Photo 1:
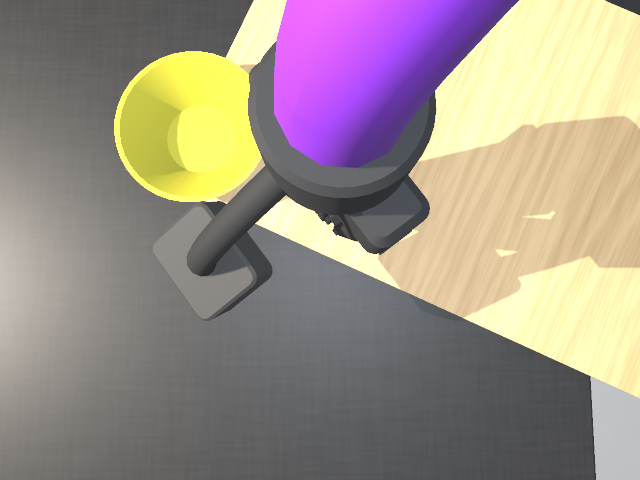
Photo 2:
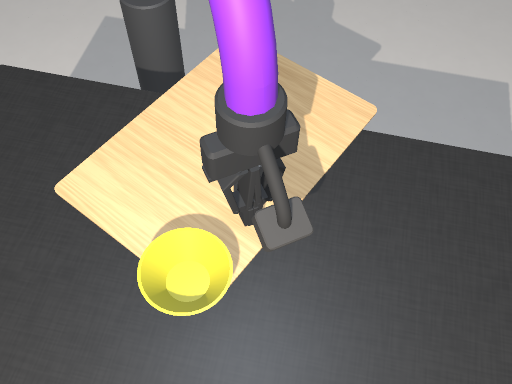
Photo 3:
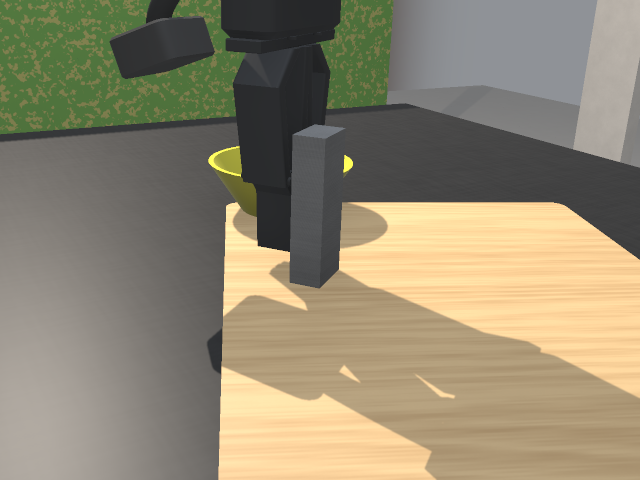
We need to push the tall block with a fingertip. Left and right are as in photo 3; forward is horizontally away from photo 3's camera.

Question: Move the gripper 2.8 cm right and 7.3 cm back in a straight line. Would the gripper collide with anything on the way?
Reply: Yes.
